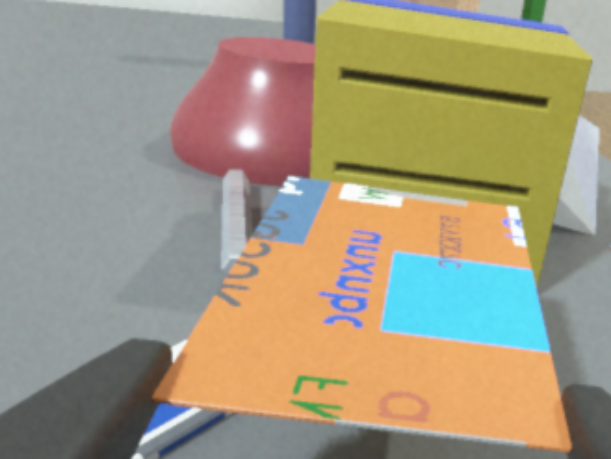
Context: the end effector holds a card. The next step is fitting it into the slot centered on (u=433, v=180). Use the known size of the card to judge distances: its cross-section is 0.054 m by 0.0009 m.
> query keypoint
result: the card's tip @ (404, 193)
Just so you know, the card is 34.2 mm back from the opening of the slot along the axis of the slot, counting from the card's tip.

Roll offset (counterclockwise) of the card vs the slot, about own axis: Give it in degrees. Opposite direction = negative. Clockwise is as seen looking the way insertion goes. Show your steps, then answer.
Across its tip, its midline runs from (295, 178) to (511, 208)
Matched to the slot, that would run from (295, 178) to (511, 208)
So it's rolled about 0°
Answer: 0
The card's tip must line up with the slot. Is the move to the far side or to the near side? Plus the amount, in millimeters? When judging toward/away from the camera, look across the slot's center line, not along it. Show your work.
Tip at (404, 193), slot at (433, 180)
Gap along the axis ≈ 34.2 mm
Pushed straight in, it lands at (410, 151)
Its miss has a component of 26.6 px to the near side
Scale that way ≈ 3.5 px/mm
Offset = 26.6 / 3.5 = 7.6 mm
Answer: 7.6 mm to the far side
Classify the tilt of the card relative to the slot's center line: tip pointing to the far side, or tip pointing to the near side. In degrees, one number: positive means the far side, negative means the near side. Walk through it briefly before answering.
If it were straight, the card would be seen about 20° from end-on
It's seen about 20° from end-on
Its tail end leans 20 - 20 = 0°
Answer: 0
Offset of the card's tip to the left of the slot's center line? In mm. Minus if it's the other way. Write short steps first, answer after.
Tip at (404, 193), slot at (433, 180)
Gap along the axis ≈ 34.2 mm
Pushed straight in, it lands at (410, 151)
Its miss has a component of 25.3 px left
Scale that way ≈ 3.55 px/mm
Offset = 25.3 / 3.55 = 7.1 mm
Answer: +7.1
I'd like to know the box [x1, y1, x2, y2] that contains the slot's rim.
[335, 163, 529, 198]
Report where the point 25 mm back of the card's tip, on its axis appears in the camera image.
(397, 236)
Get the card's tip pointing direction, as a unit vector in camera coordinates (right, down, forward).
[0.02, -0.53, 0.85]
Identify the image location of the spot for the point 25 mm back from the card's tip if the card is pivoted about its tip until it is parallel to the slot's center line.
(398, 235)
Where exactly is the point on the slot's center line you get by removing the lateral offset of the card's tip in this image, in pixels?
(431, 226)
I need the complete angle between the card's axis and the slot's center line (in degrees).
1
